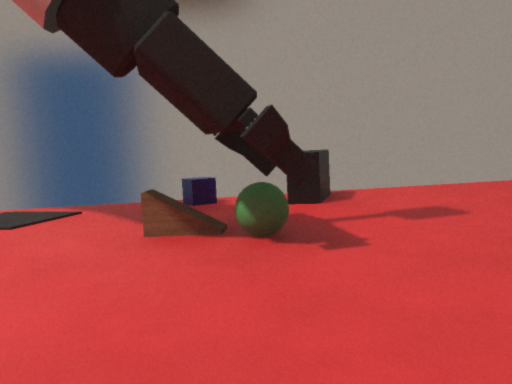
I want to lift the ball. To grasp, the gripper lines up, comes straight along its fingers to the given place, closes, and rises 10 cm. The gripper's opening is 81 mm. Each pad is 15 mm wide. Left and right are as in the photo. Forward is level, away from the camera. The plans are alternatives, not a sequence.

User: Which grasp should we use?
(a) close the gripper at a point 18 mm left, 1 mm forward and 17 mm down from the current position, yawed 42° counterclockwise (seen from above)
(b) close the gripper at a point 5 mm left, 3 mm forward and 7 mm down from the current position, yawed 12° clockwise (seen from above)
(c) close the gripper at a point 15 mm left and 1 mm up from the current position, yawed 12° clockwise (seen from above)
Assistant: (a)

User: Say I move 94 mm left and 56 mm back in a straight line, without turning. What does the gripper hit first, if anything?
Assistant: Nothing
